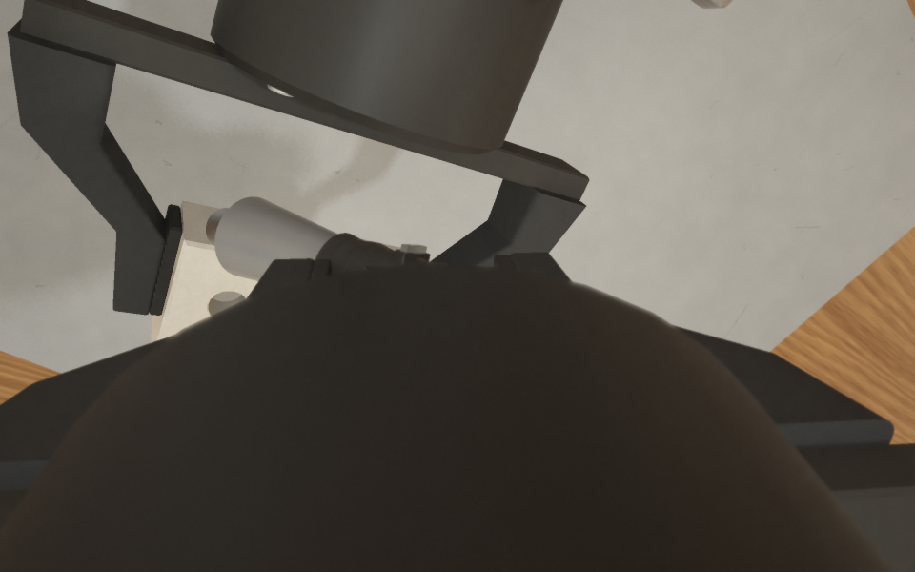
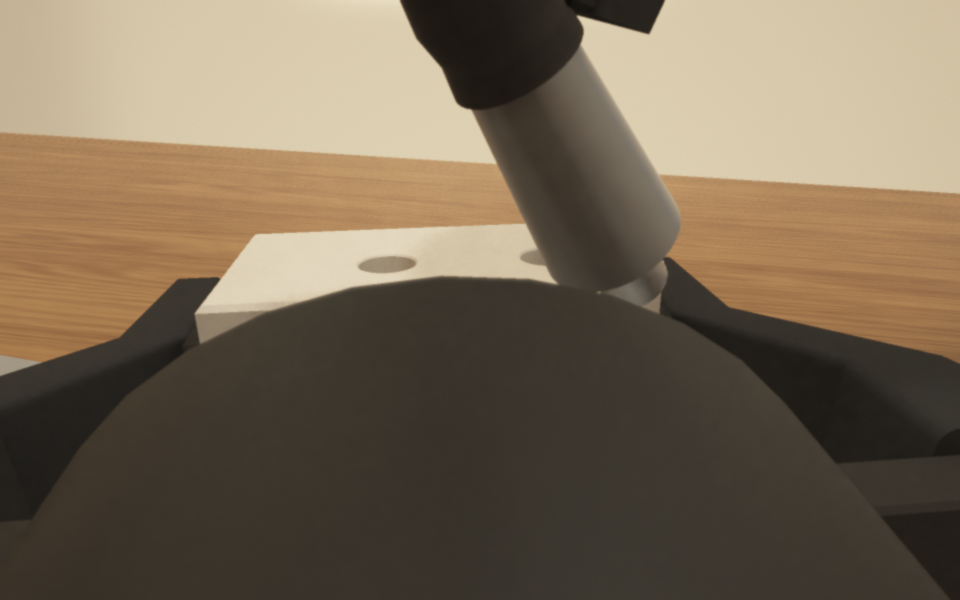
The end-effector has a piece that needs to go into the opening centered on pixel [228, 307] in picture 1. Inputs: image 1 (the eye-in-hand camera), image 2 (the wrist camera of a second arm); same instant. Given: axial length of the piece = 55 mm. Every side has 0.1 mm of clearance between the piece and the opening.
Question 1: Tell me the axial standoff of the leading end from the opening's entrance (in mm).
2.6

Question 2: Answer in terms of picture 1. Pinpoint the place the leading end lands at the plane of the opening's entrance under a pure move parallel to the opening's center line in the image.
[221, 220]

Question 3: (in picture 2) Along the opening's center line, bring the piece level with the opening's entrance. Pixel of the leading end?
[633, 306]

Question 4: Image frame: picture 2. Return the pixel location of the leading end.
[634, 283]

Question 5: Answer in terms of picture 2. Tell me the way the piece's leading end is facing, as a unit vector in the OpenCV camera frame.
[0.48, 0.61, 0.63]

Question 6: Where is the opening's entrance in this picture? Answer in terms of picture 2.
[548, 256]

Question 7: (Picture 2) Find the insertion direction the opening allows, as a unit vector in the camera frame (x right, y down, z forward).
[0.02, 0.93, 0.37]

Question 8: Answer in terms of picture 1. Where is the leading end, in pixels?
[222, 227]

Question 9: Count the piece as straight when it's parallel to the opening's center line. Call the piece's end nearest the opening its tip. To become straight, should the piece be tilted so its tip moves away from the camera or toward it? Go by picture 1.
It should be tilted so its tip moves toward the camera.

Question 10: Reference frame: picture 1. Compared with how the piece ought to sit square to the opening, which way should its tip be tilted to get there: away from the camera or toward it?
Toward it

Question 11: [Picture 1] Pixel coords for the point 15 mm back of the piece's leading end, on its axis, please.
[281, 248]

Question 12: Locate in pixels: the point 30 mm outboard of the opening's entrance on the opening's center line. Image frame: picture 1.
[241, 417]

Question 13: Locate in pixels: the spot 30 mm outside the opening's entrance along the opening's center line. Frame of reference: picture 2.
[553, 3]

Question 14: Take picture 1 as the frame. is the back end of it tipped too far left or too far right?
right

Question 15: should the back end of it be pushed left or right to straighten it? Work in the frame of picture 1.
left

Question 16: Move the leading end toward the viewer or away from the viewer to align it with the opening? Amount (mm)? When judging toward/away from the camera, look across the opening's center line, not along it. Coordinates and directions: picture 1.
19.0 mm away

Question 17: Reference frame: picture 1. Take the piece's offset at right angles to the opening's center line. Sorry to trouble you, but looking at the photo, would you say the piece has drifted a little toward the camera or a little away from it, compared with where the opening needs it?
toward
